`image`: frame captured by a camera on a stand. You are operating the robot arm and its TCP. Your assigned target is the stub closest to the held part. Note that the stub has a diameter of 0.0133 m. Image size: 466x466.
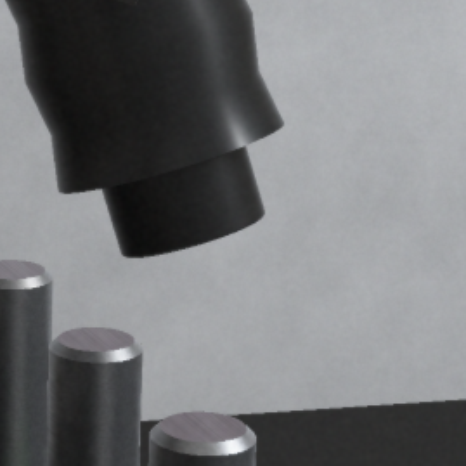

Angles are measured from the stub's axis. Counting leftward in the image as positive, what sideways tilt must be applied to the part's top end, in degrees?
-18°
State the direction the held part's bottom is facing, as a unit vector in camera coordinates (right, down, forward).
[0.30, 0.94, 0.14]
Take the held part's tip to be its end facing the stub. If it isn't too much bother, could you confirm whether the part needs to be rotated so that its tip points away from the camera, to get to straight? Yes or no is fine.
Yes
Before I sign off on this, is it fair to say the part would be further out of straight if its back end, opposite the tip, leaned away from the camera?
Yes
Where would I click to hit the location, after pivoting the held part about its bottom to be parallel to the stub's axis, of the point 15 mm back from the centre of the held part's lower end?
(198, 114)
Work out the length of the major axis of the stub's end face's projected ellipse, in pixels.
87
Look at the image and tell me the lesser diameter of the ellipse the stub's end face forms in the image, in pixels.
31
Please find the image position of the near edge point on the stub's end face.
(202, 442)
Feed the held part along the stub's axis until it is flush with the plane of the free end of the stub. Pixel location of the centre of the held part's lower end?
(185, 426)
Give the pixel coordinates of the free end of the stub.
(203, 426)
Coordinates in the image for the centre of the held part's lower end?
(193, 235)
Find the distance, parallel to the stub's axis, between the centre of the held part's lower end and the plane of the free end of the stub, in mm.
25 mm
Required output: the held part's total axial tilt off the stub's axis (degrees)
19
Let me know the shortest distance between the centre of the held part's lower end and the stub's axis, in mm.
2
